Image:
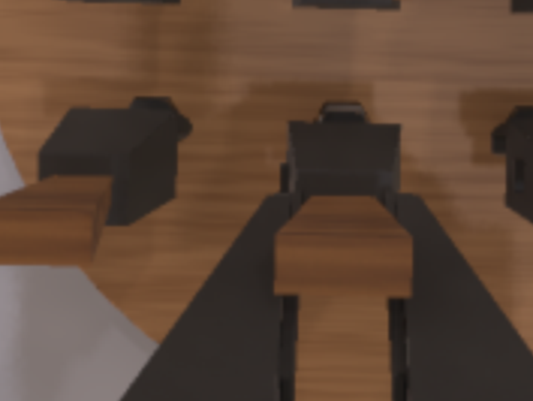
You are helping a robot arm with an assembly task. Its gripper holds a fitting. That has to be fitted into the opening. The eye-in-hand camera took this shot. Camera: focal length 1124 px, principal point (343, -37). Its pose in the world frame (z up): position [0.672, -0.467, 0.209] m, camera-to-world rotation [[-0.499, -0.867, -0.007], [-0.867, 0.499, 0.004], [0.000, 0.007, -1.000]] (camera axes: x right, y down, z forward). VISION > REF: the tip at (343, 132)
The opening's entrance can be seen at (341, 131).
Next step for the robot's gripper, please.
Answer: It's lined up and straight, so push it straight in.
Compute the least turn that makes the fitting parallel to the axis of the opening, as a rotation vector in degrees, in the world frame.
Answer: [0, 0, 0]
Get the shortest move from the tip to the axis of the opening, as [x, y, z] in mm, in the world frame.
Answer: [0.3, 0.2, 0.0]
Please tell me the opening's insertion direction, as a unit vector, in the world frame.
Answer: [0.00, 0.00, -1.00]
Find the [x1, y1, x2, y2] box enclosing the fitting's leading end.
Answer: [313, 105, 372, 160]
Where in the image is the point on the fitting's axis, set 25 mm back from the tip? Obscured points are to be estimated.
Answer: (343, 153)
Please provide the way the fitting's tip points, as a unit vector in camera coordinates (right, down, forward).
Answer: [0.00, 0.00, 1.00]
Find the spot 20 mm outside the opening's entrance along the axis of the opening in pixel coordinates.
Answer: (341, 148)
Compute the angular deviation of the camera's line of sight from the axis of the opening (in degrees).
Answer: 8.9
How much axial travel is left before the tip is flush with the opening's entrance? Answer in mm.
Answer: Can't tell exactly when looking along the axis: roughly 0 to 6 mm. A look from the side would help.
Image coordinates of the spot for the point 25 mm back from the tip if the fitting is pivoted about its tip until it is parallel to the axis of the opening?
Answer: (343, 154)
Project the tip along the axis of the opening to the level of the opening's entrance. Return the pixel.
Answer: (343, 132)
